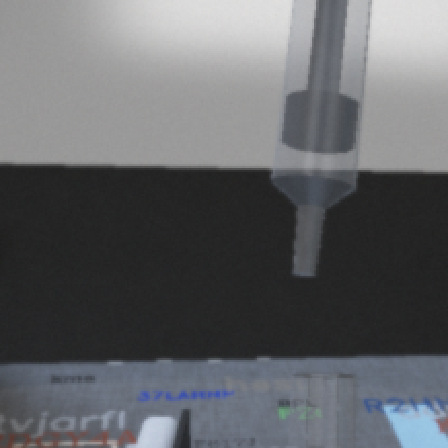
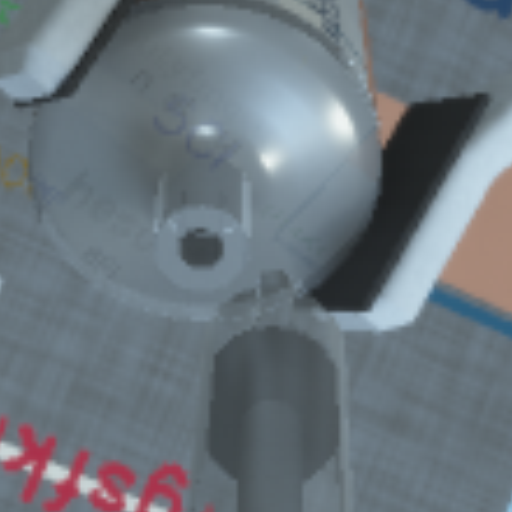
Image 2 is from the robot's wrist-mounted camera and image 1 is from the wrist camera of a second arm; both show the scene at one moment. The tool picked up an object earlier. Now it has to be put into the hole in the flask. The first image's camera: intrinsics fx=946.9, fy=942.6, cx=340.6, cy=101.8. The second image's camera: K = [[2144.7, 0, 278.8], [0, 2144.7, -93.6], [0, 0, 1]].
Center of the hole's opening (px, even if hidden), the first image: (323, 376)
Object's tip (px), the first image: (304, 274)
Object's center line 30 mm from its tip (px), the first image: (326, 57)
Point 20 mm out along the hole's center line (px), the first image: (327, 226)
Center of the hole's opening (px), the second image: (200, 248)
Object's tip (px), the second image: (275, 285)
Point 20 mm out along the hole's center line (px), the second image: (194, 375)
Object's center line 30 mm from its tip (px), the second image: (270, 473)
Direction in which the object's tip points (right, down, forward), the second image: [0.01, -0.26, 0.96]
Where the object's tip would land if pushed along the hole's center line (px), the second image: (274, 214)
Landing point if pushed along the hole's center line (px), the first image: (301, 370)
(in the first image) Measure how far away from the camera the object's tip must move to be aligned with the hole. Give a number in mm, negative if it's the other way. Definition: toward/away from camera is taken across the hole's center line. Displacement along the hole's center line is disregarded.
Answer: 7
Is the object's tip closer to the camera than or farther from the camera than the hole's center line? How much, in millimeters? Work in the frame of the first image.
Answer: Closer, 7 mm
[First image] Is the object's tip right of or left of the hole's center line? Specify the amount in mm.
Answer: Left, 3 mm
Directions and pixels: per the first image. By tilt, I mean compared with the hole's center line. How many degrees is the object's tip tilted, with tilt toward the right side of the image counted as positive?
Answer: -4°
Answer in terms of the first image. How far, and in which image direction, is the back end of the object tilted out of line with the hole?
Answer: 4° to the right
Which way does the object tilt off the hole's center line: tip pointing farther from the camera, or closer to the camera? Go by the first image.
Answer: Farther
